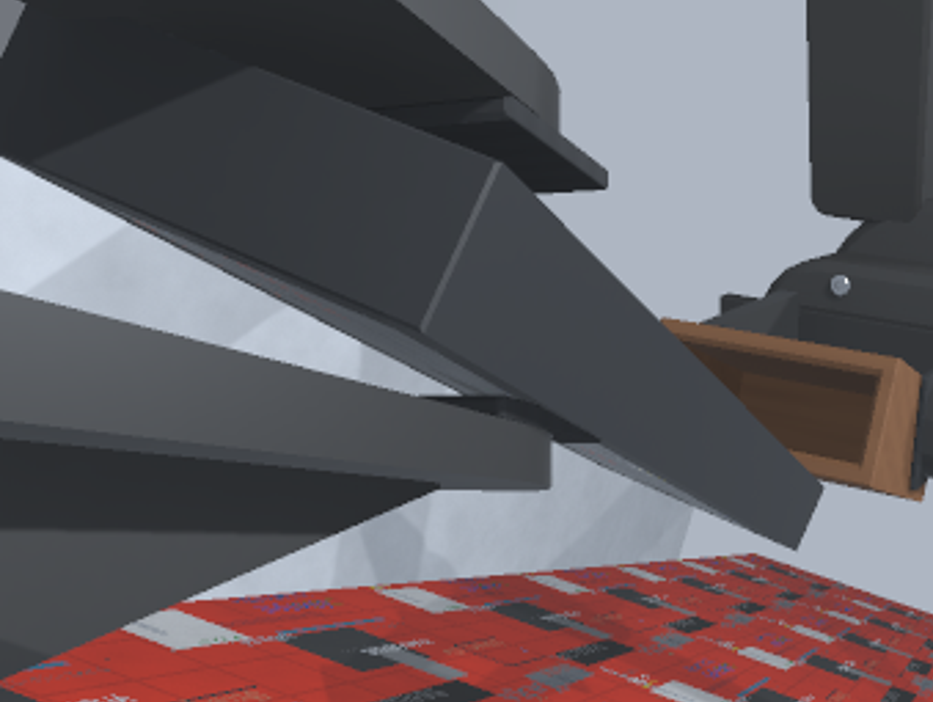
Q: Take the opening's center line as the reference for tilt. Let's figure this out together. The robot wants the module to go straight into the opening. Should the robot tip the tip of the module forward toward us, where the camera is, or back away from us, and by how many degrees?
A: Forward toward us, 6 degrees.
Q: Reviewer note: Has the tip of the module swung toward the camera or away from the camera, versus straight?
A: The tip has swung 6° away from the camera.
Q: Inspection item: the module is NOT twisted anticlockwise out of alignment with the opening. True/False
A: True
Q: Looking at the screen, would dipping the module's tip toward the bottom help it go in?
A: No
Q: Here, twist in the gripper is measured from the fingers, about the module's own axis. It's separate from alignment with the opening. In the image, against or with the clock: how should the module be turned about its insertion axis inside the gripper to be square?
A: against the clock
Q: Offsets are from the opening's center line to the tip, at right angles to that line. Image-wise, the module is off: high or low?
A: Low
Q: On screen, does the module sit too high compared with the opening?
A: No
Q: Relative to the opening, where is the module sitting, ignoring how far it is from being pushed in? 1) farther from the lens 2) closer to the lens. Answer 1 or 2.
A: 2
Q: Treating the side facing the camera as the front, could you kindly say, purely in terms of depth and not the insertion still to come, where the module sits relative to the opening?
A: In front of it
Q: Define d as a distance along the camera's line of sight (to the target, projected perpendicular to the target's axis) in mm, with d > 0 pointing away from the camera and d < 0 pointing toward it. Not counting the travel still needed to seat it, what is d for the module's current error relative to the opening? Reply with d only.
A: -5
